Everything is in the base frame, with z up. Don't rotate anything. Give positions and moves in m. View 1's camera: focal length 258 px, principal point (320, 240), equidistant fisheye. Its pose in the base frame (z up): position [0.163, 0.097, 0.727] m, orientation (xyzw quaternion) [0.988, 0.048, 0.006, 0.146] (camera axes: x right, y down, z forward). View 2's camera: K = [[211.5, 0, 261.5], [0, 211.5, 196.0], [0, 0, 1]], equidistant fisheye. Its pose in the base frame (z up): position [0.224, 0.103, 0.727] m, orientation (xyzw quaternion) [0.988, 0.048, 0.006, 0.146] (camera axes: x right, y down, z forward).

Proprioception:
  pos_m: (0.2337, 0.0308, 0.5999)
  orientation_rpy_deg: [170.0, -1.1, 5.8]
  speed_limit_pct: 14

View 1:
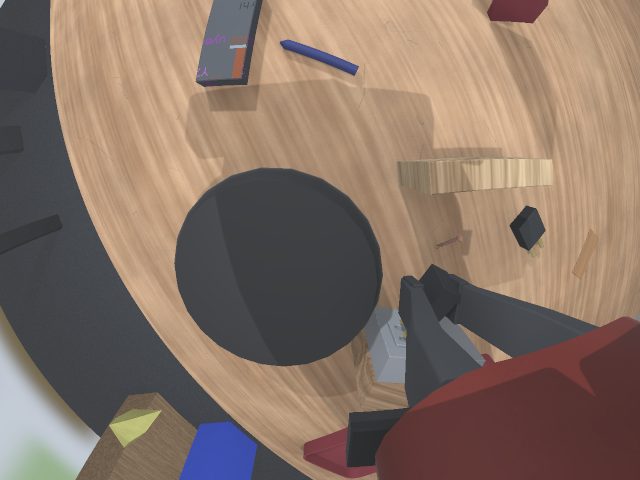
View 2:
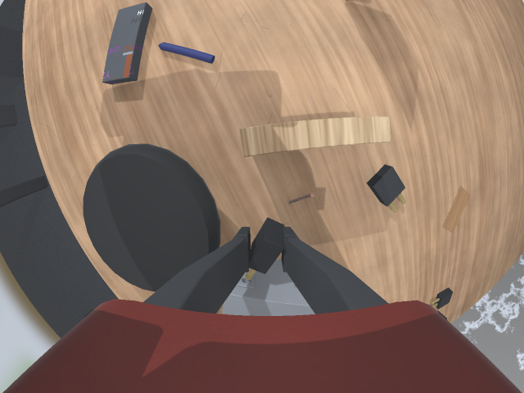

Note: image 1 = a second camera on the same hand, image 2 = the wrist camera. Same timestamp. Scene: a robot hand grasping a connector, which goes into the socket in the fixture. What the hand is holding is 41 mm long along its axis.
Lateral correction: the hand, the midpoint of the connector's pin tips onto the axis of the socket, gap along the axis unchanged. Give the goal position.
(0.2329, 0.0309, 0.6010)
